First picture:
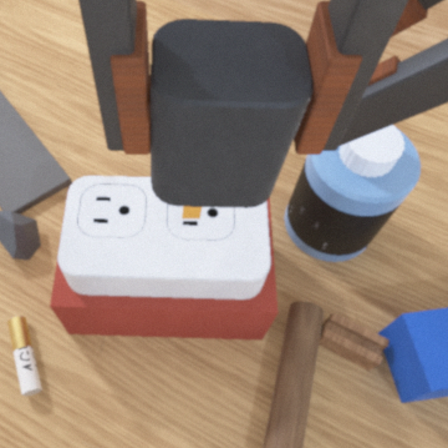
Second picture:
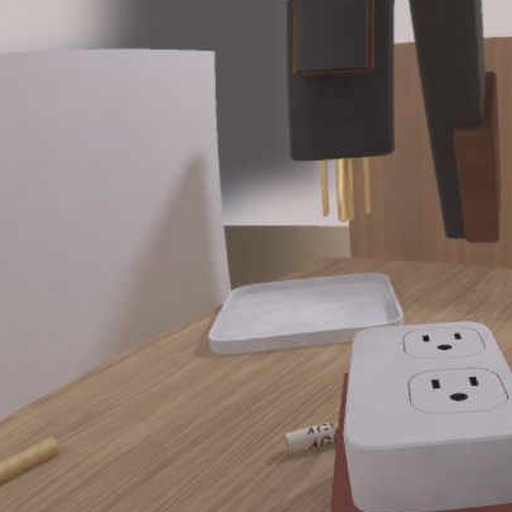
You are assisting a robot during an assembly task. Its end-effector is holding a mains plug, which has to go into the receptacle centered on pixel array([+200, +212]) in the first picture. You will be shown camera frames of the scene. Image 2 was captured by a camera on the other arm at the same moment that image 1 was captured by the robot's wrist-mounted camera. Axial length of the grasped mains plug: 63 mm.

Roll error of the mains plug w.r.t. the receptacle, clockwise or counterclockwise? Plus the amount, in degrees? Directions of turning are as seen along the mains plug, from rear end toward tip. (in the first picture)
Counterclockwise, 2°
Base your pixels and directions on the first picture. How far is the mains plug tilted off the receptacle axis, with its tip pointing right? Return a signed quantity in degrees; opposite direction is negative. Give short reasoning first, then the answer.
Tip at (204, 202)
50 mm back along its center line: (224, 98)
If it were straight, that would be at (216, 97)
The difference has a component of 8.4 px right
At about 3.85 px/mm, that's 8.4 / 3.85 = 2.2 mm
Its rear end leans asin(2.2 / 50) = 3° that way, so its tip points left
Final answer: -3
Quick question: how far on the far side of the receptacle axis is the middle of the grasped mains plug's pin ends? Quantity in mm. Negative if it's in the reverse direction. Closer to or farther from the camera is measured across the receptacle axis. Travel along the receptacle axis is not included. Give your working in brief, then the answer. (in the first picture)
The first picture: tip at (204, 202), receptacle at (200, 212)
The second picture: tip at (346, 216), receptacle at (456, 389)
Let g be the gap along the axis, d the offset away from the first picture's camera, and s the offset to the right in the first picture
s ≈ 1.3 mm
In the first picture it looks 3.6 mm out along the axis: 0.53 g + 0.85 d = 3.6
In the second picture it looks 51.1 mm out along the axis: 0.9 g + 0.01 d - 0.43 s = 51.1
Solving: g = 57.8 mm, d = -31.8 mm
Final answer: -31.8
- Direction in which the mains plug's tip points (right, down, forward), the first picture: [-0.04, 0.45, 0.89]
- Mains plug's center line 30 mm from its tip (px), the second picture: (342, 113)
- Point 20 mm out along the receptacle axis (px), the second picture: (455, 331)
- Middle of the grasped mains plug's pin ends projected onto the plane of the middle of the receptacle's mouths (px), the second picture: (360, 394)
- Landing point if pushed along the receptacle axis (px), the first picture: (197, 270)
